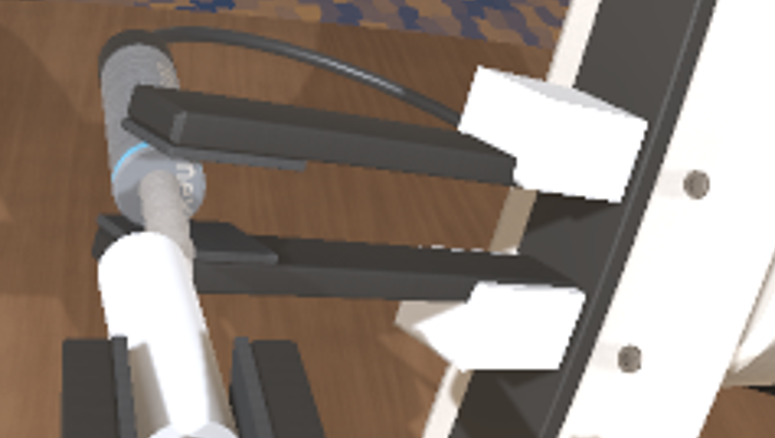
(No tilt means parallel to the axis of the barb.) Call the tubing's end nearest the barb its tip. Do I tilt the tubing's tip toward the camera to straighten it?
No.
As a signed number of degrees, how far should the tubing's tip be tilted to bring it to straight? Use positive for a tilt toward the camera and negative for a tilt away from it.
-6°
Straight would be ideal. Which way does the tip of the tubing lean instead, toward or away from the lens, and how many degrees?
Toward the lens, 6°
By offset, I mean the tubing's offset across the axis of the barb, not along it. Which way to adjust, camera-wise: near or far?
Far.
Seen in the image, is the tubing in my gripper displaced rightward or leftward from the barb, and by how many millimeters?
Leftward, 3.9 mm
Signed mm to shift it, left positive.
-3.9 mm
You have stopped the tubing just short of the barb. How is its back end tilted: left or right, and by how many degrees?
Right, 3°
